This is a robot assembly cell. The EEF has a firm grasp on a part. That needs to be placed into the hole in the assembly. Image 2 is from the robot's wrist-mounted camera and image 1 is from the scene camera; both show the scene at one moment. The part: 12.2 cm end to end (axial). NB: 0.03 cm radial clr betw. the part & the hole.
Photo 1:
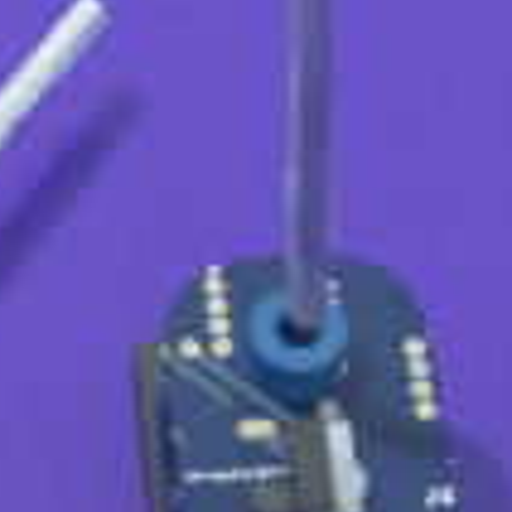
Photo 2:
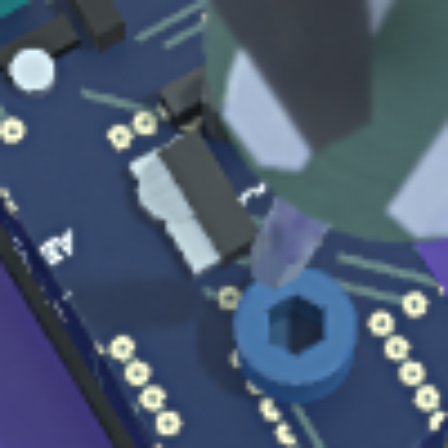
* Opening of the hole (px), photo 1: (298, 327)
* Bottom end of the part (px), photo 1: (309, 315)
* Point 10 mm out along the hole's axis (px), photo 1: (306, 270)
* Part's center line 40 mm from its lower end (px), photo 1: (313, 9)
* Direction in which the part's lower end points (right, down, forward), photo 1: [0.05, 0.66, 0.75]
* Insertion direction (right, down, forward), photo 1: [-0.01, 0.53, 0.84]
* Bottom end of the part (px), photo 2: (273, 263)
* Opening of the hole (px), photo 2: (295, 322)
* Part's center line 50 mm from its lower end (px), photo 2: (375, 86)
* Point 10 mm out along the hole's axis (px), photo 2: (295, 282)
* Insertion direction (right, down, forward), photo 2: [-0.07, 0.09, 0.99]
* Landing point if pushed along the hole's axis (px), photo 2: (274, 291)
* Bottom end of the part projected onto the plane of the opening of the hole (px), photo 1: (303, 353)
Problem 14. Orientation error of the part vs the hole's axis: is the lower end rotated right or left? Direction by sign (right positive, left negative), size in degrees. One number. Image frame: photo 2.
-6.8
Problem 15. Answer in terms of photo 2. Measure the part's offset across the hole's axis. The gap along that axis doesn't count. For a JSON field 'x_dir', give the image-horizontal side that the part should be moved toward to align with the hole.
right
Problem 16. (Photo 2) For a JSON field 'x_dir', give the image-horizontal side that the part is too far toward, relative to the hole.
left
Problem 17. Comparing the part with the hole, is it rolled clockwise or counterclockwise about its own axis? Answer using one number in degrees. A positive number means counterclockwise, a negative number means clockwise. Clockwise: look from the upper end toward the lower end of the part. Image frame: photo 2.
-0.6
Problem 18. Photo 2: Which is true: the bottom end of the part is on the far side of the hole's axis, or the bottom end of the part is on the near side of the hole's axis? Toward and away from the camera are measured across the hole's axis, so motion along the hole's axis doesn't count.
Far side
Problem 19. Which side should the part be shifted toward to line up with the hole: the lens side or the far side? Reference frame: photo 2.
the lens side
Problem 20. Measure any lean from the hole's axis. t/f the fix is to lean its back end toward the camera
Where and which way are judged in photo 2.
false
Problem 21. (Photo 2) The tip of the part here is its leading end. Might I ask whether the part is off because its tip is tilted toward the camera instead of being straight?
No
